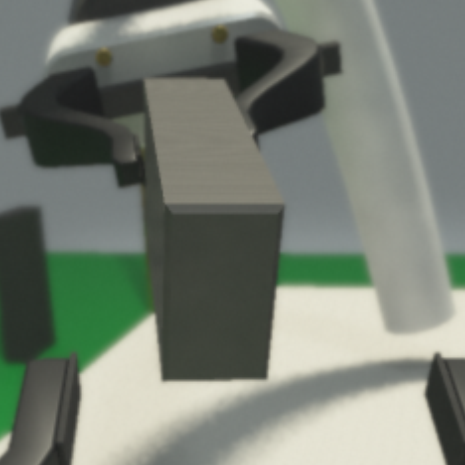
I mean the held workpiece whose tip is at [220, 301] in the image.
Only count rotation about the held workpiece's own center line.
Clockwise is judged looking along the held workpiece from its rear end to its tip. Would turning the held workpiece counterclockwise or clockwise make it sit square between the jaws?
Clockwise
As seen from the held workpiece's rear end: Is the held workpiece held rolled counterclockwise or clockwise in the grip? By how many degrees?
12 degrees counterclockwise
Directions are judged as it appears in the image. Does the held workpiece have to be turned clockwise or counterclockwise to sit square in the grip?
Counterclockwise
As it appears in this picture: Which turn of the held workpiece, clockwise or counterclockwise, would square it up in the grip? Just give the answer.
Counterclockwise
